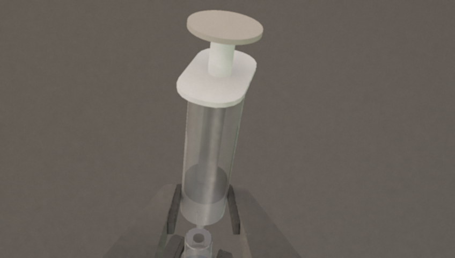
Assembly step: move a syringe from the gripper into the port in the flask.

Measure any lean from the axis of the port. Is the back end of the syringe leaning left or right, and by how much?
Right, 2°

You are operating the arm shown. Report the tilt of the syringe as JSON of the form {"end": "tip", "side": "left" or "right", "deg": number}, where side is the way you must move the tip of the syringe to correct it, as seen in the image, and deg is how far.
{"end": "tip", "side": "right", "deg": 2}

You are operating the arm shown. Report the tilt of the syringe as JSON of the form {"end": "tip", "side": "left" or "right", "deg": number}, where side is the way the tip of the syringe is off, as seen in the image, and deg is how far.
{"end": "tip", "side": "left", "deg": 2}

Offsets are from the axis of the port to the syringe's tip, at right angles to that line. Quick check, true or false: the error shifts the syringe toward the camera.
False

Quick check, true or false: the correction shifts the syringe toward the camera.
True

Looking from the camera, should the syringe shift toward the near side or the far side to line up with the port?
Near side
